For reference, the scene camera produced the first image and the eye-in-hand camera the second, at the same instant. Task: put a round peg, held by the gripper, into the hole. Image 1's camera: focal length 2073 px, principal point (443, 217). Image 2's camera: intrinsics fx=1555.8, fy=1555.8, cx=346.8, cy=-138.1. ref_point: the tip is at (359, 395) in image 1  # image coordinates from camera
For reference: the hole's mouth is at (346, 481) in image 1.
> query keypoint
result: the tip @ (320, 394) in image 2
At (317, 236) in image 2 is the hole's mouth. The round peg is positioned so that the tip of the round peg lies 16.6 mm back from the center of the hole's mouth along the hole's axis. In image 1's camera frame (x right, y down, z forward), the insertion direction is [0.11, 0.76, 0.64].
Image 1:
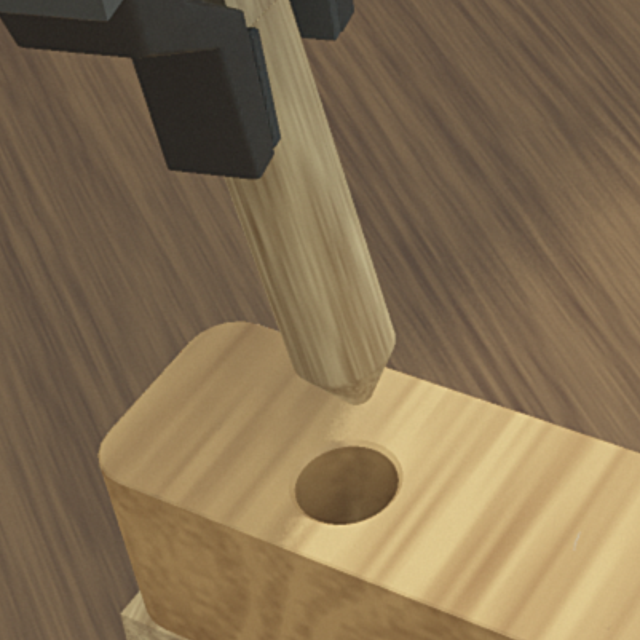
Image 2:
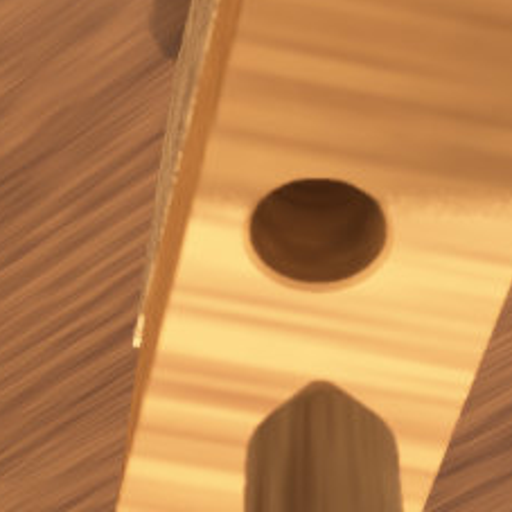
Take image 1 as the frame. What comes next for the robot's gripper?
Swing the round peg's tail end 6 degrees to the right and 4 degrees toward the viewer, pivoting on its tip. Move the round peg 3.9 mm to the left and 1.5 mm away from the viewer. Then guide it straight in.
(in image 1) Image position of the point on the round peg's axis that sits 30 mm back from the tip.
(296, 211)
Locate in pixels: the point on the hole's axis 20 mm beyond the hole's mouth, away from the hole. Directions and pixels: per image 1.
(323, 374)
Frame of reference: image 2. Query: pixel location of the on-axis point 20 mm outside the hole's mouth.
(315, 391)
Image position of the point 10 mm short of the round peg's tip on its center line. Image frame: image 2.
(322, 474)
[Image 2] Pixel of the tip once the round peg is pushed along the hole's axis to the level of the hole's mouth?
(322, 267)
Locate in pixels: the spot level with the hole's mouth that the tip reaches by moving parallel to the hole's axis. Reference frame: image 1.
(376, 483)
